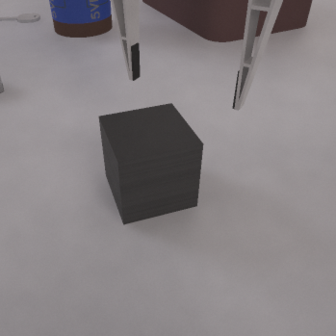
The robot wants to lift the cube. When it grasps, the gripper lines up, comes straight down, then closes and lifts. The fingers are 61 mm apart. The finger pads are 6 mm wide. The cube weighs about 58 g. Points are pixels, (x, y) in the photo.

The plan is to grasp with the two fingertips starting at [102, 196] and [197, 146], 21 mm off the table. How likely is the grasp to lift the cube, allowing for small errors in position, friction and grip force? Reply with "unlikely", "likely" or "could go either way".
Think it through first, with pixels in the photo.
Way in: clear.
The fingers overlap it by 19 mm from their tips.
Width at the pads: 44 mm
Once gripped, the pads press on it about 20° from head-on.
Weight: about 58 g
Center of mass: [148, 161], 8 mm horizontally from the middle of where it's gripped
The pads can hold that.
Answer: likely
